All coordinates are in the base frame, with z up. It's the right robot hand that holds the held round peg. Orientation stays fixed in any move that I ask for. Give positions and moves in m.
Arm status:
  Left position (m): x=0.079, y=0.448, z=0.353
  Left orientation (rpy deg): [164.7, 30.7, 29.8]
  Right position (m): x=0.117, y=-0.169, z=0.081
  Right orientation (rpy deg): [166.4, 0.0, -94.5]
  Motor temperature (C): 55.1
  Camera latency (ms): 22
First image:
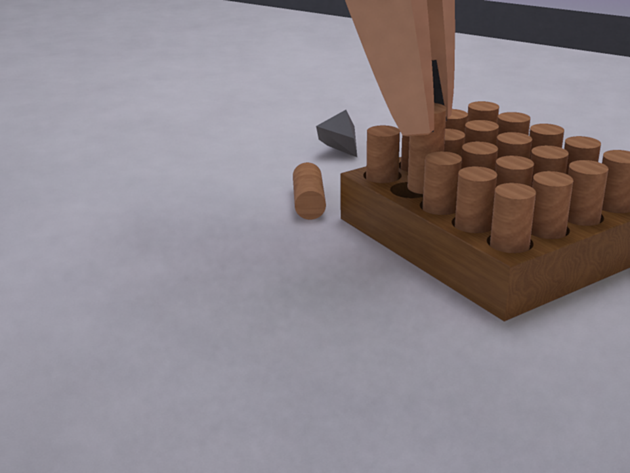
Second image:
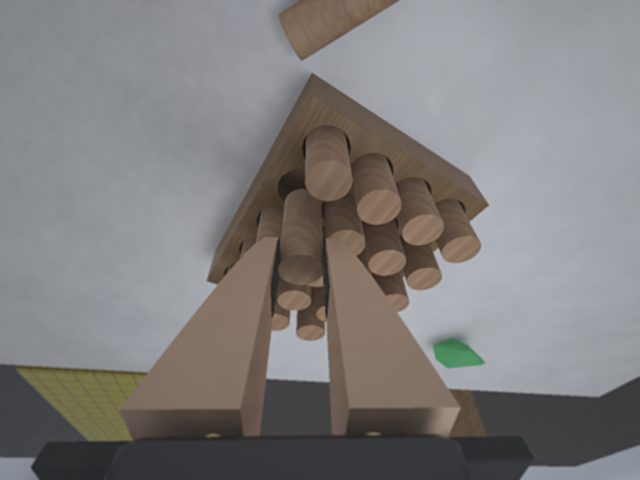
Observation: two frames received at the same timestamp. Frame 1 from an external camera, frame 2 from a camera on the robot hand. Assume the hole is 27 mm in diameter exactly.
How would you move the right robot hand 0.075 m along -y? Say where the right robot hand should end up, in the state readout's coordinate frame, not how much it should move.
x=0.117, y=-0.244, z=0.081

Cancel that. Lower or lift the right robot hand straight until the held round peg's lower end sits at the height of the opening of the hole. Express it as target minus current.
x=0.000, y=0.000, z=-0.003

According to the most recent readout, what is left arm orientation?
[164.7, 30.7, 29.8]
